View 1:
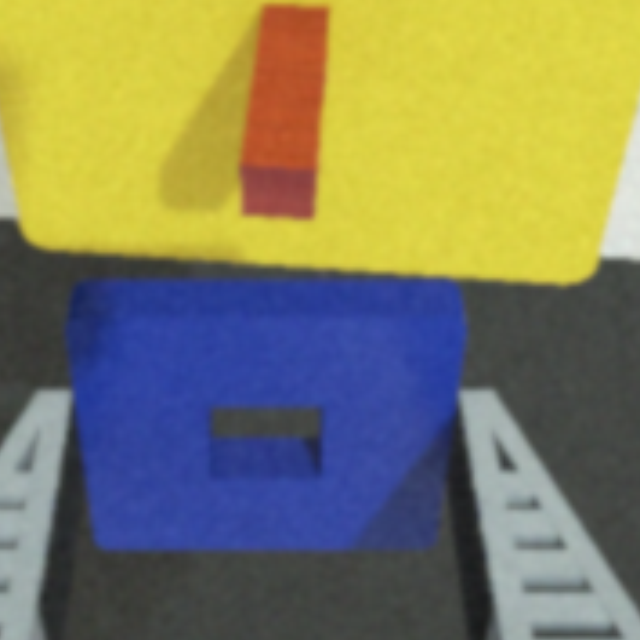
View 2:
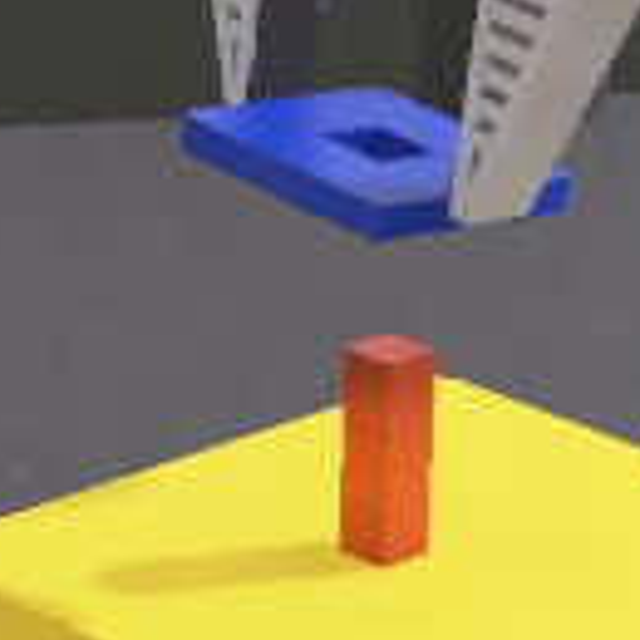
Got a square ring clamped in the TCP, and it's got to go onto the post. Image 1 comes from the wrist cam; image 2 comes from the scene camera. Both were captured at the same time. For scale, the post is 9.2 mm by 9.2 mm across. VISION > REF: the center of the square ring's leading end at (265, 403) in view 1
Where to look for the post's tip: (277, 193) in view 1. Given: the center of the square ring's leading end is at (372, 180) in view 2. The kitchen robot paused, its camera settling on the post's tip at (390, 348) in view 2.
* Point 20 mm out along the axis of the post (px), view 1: (262, 329)
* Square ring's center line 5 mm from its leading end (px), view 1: (265, 442)
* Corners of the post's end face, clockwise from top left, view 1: (239, 164), (316, 169), (315, 221), (240, 216)
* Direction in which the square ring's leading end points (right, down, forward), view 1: [0.00, -0.59, 0.81]
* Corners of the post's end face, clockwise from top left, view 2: (344, 347), (390, 332), (436, 350), (390, 365)
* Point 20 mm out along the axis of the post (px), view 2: (395, 210)
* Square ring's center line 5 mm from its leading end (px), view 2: (378, 145)
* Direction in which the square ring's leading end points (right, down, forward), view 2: [-0.16, 0.85, 0.50]
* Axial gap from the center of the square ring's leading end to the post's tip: 26 mm
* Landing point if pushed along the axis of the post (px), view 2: (367, 359)
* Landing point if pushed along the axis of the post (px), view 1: (284, 224)

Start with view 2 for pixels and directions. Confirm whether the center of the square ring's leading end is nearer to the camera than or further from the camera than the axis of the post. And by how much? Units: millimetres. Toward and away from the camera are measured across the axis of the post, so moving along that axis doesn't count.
Nearer, 5 mm

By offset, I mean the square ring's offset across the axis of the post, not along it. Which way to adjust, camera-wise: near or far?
Far.

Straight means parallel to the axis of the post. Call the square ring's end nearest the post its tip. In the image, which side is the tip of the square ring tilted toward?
Left

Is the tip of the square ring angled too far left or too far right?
Too far left

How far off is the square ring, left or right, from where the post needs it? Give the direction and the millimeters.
3 mm left

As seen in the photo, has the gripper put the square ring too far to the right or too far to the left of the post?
It has put it too far to the left.
